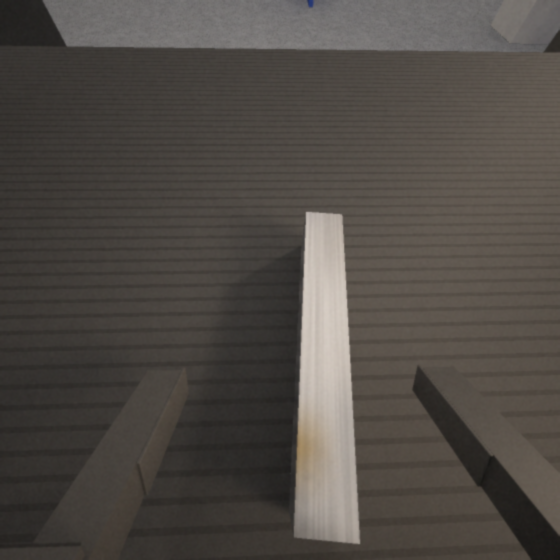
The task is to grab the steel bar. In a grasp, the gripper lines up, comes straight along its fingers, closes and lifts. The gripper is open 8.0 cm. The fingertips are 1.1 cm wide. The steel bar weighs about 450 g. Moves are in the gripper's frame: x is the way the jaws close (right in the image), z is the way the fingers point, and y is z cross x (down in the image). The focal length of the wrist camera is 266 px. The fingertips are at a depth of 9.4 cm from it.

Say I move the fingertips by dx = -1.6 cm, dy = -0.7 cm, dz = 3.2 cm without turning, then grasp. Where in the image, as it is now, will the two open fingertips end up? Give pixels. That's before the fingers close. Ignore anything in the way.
(170, 319) and (347, 318)

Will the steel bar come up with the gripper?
Yes.

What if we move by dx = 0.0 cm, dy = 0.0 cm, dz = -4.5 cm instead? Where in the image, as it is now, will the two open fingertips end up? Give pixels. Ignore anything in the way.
(115, 544) and (528, 532)
